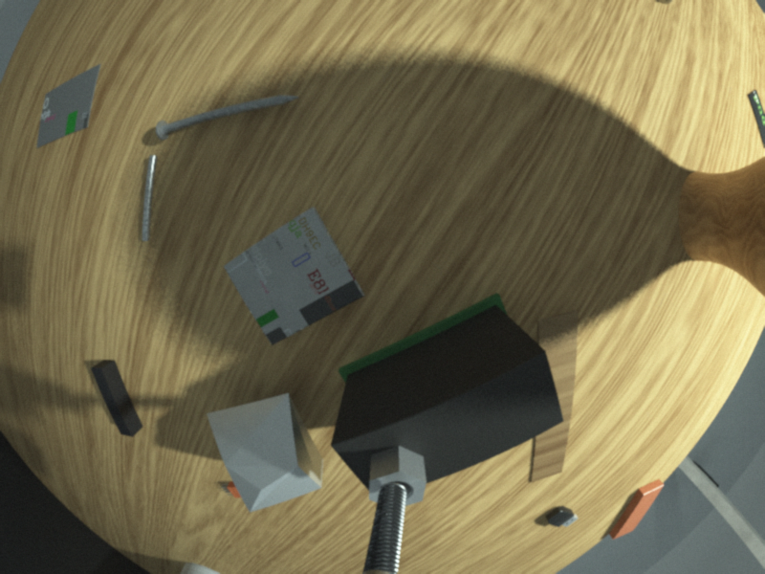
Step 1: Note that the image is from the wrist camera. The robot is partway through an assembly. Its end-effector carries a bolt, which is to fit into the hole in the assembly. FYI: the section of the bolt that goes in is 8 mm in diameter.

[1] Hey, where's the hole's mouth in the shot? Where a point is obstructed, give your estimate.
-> (396, 491)

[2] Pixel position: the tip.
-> (393, 490)

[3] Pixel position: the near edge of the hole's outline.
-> (396, 482)

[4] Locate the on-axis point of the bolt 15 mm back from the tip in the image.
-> (386, 531)

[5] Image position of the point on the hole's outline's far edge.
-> (397, 499)

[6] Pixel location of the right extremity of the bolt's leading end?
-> (406, 491)

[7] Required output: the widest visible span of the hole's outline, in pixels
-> 29

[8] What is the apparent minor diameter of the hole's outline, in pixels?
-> 17

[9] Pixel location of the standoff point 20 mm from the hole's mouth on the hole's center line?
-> (397, 545)

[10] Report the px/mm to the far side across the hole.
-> 1.9

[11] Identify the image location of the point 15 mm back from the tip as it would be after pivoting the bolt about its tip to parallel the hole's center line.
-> (393, 532)

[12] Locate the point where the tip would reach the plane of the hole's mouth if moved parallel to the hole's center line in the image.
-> (393, 482)

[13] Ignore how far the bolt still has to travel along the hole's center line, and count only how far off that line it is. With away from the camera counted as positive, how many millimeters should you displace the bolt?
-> 5 mm

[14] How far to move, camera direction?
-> 5 mm away from the camera.

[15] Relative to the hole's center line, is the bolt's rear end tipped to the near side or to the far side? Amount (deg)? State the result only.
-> 1 deg to the near side

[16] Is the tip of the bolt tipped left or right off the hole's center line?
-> right

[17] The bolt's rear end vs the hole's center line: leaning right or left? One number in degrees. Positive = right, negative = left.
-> -6
